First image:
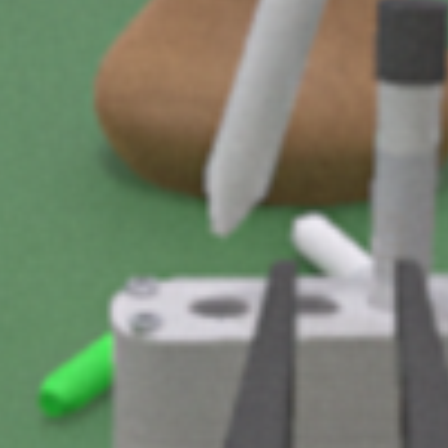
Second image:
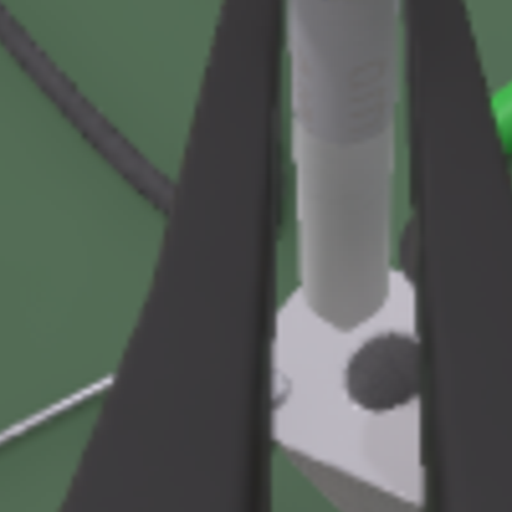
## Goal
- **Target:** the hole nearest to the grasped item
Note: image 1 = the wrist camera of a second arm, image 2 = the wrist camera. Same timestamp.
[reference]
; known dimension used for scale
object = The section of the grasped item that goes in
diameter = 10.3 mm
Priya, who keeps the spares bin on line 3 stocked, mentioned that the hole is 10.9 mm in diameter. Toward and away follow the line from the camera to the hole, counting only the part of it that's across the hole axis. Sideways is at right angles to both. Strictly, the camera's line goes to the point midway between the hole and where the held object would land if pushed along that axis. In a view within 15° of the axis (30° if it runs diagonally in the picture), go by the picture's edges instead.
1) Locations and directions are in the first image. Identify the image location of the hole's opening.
(220, 306)
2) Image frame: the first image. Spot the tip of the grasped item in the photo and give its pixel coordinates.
(220, 233)
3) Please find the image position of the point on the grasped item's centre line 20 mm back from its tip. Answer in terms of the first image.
(255, 120)
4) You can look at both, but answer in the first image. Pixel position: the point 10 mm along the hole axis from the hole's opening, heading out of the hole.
(220, 251)
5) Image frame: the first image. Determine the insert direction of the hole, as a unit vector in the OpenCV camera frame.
[-0.03, 0.93, 0.37]
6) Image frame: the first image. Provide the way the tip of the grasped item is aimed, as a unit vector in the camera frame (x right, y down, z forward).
[-0.31, 0.94, 0.14]
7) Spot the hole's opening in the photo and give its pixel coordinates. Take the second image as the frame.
(384, 370)
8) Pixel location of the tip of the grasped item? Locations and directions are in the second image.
(345, 323)
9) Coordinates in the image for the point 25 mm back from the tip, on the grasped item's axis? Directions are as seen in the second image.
(344, 215)
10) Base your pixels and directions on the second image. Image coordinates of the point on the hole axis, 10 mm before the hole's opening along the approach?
(355, 335)
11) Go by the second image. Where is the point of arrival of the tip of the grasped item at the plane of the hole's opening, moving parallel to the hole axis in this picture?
(383, 371)
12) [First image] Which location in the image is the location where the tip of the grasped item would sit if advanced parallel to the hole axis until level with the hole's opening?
(220, 306)
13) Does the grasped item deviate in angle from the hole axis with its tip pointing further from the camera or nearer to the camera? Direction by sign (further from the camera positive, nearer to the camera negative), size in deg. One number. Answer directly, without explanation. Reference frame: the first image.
-12
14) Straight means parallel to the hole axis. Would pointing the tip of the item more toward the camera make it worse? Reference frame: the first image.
Yes
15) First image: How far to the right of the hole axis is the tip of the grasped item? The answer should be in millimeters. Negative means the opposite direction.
0
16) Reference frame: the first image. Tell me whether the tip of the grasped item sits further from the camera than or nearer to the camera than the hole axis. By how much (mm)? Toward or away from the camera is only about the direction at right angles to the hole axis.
0 mm
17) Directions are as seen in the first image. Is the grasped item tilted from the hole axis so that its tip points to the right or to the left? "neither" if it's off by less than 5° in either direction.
left
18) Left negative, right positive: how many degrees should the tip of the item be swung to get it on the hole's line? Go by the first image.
17°
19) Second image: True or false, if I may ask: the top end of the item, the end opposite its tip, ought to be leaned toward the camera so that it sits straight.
False
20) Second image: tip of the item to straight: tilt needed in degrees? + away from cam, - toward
-12°
